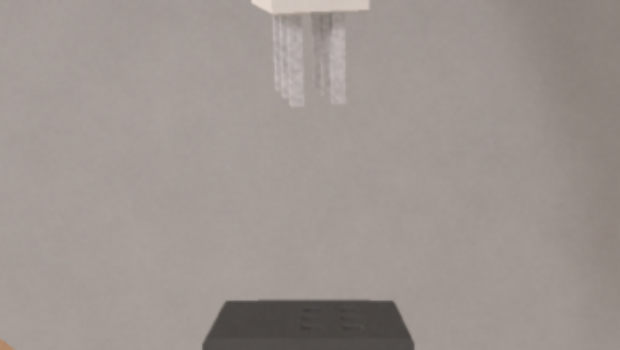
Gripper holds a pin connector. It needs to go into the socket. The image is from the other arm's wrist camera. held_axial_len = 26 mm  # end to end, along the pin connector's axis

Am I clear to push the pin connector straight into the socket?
No. Swing the pin connector's rear end 15° away from the camera, pivoting on its tip. Roll it 12° clockwise, as seen from its rear end. Shift the pin connector 0.0030 m right. Then push it straight in.
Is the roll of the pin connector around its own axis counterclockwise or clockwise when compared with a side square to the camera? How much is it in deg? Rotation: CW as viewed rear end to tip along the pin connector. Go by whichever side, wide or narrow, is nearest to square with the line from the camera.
Counterclockwise, 12°
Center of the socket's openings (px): (331, 317)
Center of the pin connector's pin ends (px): (308, 96)
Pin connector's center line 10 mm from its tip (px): (306, 19)
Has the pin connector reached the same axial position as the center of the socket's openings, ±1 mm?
No
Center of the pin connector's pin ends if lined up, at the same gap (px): (332, 96)
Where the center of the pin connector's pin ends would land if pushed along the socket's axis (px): (309, 317)
